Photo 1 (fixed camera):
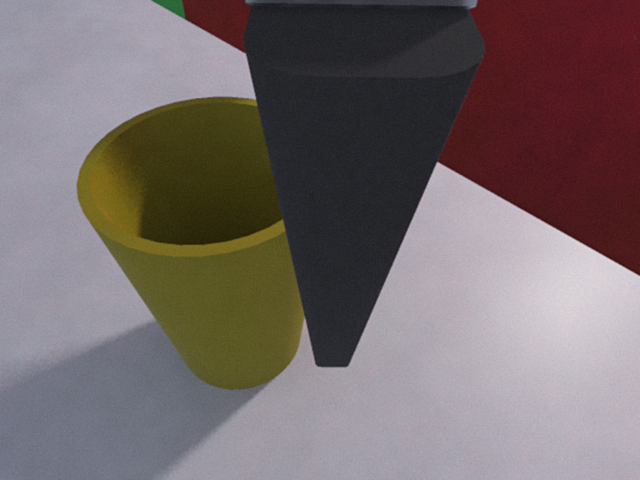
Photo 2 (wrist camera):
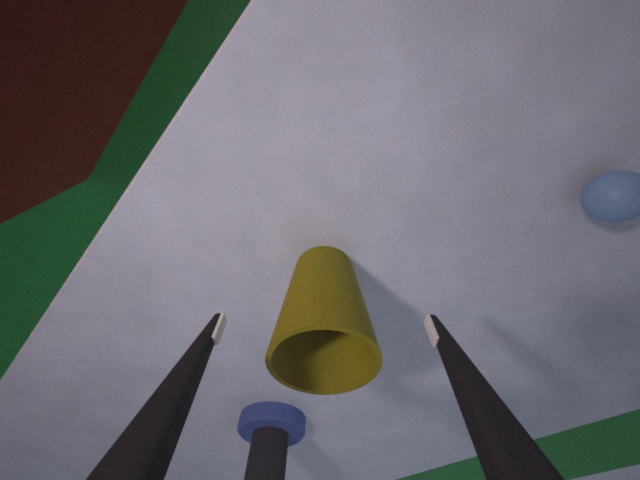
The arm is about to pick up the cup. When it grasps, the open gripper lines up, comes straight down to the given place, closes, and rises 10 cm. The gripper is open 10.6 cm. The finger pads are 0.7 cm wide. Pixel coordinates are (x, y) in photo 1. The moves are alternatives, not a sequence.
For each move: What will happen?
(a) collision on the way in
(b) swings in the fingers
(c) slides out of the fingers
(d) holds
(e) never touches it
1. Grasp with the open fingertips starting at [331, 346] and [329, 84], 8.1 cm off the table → c
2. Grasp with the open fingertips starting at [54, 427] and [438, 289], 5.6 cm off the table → e
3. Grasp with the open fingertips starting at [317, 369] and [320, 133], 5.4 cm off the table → c
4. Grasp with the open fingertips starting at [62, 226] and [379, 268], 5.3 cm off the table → d
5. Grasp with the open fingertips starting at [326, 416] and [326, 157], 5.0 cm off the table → c
